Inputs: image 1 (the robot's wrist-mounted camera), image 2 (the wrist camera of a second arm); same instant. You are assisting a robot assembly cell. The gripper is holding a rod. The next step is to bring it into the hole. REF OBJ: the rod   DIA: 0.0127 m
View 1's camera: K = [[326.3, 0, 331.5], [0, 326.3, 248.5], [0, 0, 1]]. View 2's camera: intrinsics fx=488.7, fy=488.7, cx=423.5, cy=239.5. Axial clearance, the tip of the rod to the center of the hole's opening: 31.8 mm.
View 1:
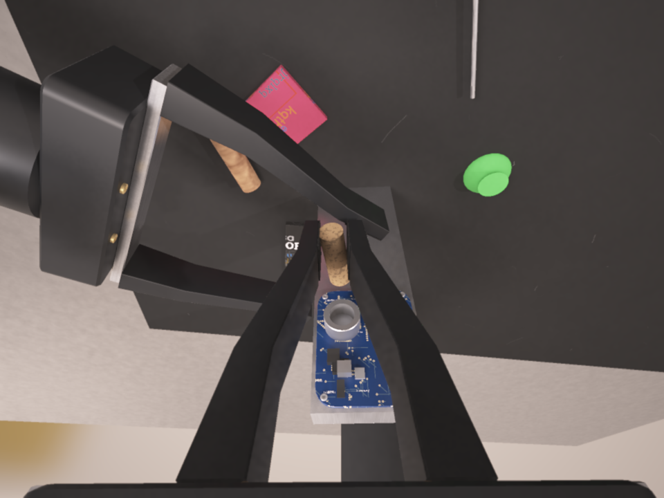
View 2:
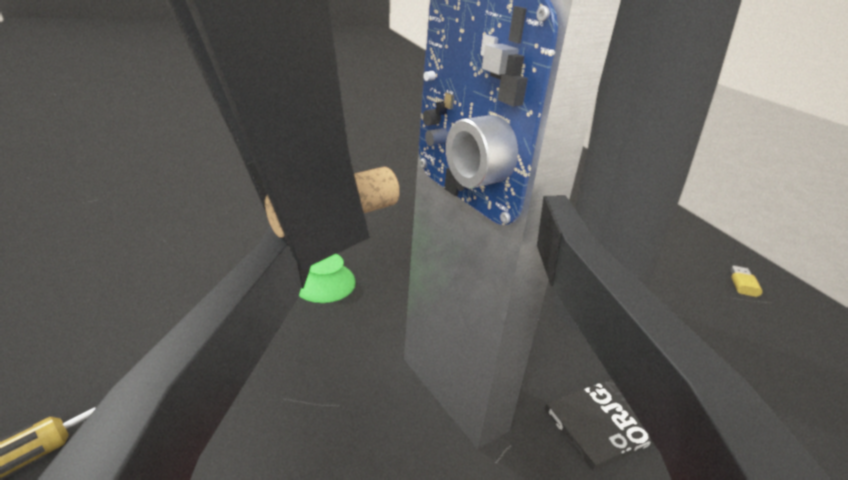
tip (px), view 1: [340, 277]
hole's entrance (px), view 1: [341, 314]
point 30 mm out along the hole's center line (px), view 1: [340, 287]
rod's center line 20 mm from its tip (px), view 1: [335, 255]
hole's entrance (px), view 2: [465, 154]
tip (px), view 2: [387, 186]
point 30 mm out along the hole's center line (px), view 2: [392, 168]
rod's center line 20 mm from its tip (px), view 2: [334, 200]
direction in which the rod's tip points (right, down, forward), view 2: [0.77, -0.28, 0.58]
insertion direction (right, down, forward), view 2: [0.83, -0.24, 0.50]
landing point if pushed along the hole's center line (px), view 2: [463, 169]
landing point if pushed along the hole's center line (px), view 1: [341, 306]
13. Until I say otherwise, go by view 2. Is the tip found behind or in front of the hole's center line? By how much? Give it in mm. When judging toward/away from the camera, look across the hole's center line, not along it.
2.7 mm behind
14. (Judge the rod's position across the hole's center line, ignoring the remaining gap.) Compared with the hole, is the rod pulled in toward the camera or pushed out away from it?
Pushed out
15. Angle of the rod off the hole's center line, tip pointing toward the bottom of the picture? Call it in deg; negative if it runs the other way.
-2
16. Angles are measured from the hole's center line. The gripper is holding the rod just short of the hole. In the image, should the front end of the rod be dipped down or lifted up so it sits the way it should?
down
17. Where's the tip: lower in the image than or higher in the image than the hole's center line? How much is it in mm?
5.2 mm lower
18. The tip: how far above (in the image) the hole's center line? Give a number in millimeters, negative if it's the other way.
-5.2
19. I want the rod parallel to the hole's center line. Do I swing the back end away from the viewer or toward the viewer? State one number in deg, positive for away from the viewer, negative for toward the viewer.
5
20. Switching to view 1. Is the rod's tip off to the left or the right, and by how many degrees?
The right, 6°
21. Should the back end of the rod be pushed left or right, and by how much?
Right, 6°
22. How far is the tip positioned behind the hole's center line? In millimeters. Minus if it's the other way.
5.9
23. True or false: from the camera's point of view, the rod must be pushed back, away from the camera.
False
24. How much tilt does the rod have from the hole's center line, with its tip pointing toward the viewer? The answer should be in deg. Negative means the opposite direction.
-1
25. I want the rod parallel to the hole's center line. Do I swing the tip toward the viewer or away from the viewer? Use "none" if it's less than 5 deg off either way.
none
